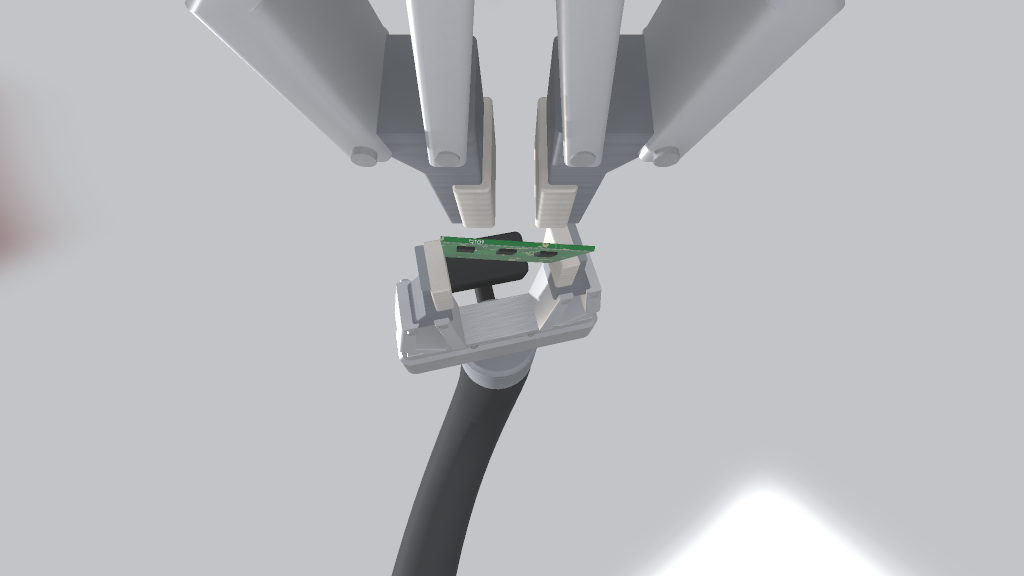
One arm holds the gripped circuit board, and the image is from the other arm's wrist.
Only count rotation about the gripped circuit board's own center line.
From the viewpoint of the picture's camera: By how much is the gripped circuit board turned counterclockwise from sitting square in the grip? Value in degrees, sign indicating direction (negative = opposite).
-14
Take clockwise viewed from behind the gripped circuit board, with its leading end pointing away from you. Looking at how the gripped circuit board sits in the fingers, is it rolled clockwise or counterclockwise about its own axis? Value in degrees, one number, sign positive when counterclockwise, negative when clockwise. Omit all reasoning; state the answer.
14
